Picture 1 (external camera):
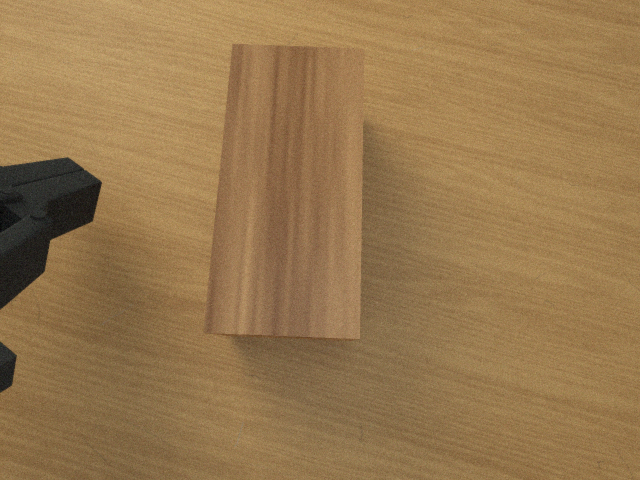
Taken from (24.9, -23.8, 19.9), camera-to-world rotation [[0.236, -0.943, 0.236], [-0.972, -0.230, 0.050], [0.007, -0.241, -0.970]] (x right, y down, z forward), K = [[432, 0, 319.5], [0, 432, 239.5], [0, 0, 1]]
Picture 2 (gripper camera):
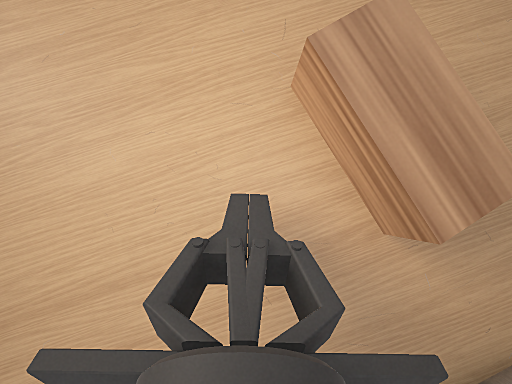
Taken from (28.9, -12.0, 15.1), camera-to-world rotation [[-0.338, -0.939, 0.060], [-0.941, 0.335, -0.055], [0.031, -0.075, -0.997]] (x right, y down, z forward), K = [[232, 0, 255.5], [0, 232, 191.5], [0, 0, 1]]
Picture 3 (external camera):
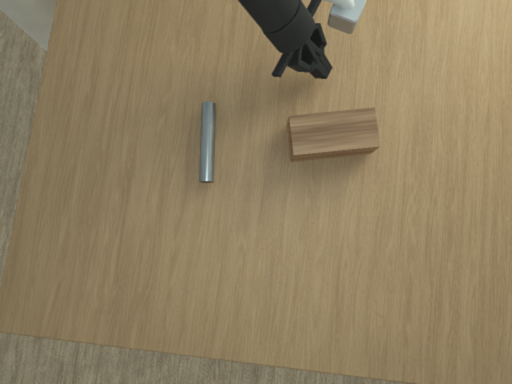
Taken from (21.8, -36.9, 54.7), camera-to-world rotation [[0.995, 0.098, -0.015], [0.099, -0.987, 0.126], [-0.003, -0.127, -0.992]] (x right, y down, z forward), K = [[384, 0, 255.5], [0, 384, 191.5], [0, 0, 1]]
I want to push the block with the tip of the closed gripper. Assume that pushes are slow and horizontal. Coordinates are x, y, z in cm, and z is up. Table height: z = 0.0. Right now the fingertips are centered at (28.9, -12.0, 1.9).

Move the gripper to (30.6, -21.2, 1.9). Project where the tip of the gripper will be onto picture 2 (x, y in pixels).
(384, 131)

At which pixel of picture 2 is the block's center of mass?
(390, 126)

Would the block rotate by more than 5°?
No.

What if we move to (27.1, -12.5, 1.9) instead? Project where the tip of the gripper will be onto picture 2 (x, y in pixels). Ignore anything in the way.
(267, 237)

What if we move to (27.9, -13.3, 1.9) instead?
(276, 218)

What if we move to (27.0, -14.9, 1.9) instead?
(307, 224)

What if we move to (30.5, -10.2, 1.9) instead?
(209, 194)
